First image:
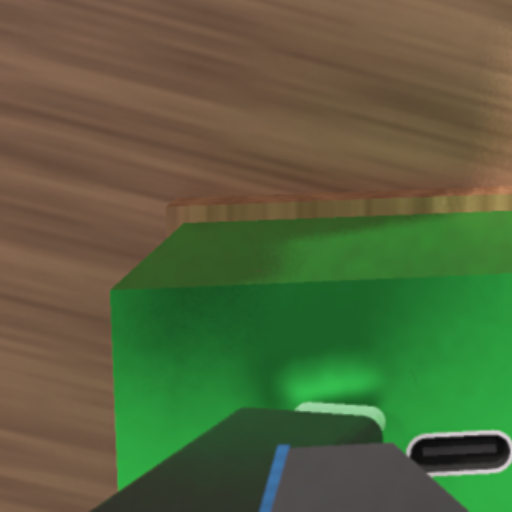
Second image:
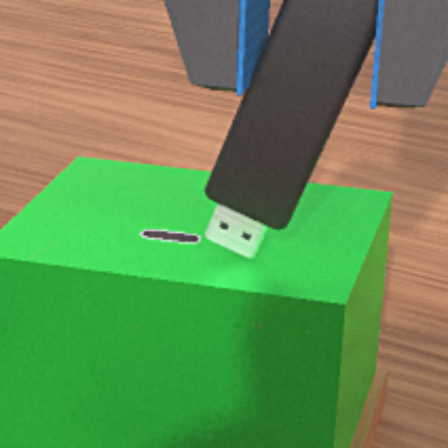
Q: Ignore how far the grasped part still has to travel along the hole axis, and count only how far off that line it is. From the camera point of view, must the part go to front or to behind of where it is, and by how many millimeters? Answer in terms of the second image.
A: To behind, 7 mm

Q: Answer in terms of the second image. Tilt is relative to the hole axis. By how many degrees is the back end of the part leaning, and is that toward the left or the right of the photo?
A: 18.9°, toward the right.

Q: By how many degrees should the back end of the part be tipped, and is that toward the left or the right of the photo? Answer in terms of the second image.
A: 18.9°, toward the left.

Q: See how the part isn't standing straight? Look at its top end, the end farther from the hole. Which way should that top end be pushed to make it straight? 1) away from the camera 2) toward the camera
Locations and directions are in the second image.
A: 1

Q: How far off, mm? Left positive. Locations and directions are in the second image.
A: -9 mm

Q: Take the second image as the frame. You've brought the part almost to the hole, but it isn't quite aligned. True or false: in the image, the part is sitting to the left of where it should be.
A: False
